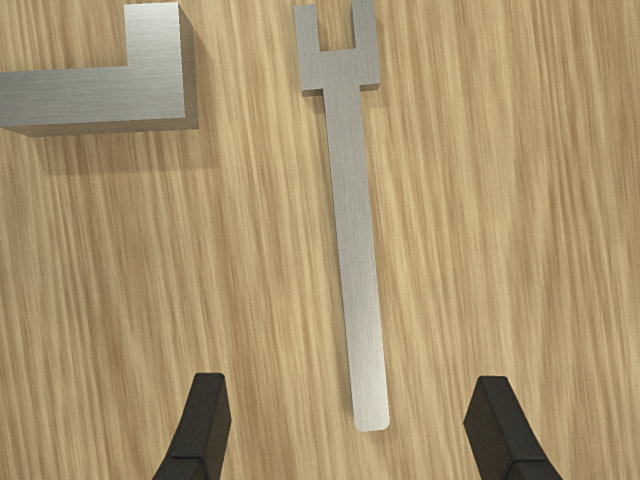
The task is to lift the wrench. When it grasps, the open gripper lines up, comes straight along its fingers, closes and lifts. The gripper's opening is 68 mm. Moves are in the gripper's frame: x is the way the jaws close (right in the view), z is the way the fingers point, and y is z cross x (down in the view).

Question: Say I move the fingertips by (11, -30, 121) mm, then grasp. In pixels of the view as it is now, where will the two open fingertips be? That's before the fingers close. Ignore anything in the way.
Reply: (291, 148) and (428, 150)

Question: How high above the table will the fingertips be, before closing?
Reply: 24 mm

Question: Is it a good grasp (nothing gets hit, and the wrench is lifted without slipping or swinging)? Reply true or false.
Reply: false
